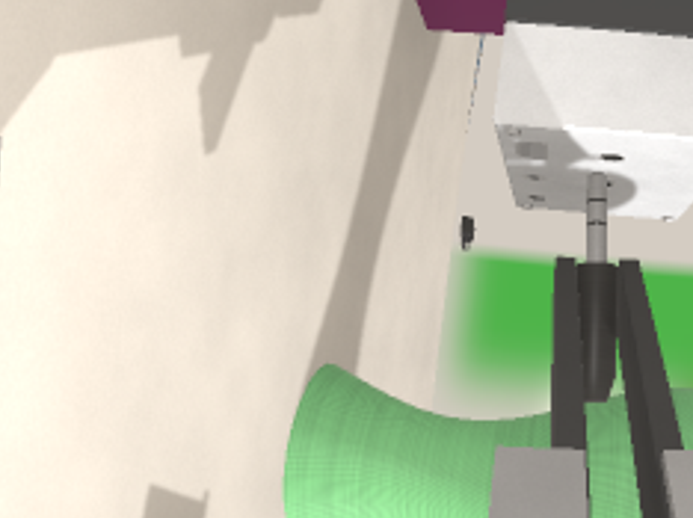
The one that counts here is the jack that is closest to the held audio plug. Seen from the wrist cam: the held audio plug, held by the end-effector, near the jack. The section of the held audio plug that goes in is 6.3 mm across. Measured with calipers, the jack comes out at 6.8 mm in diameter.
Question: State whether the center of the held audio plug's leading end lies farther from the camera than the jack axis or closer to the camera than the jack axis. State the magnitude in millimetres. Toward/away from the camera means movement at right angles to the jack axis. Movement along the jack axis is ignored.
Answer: Unclear from this view: somewhere between 8.0 mm closer and 6.0 mm farther. I'd look again from closer, or from another side.

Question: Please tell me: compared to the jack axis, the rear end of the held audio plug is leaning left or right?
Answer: Right

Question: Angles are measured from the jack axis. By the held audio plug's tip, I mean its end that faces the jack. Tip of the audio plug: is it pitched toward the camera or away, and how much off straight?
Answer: Away, 8°

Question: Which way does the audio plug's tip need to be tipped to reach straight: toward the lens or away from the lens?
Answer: Toward the lens, by 8°.

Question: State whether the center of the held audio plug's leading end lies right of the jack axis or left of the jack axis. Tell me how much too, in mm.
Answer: Left, 4.1 mm

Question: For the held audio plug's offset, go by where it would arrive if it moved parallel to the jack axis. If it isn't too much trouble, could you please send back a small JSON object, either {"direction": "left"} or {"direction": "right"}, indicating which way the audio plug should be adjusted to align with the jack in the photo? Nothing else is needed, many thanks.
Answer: {"direction": "right"}
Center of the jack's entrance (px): (611, 157)
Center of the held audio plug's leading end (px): (597, 174)
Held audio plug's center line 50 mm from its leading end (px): (594, 333)

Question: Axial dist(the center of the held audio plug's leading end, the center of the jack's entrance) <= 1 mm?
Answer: No
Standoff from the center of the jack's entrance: 5.6 mm
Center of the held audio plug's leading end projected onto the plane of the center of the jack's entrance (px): (598, 157)
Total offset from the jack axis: 4.1 mm
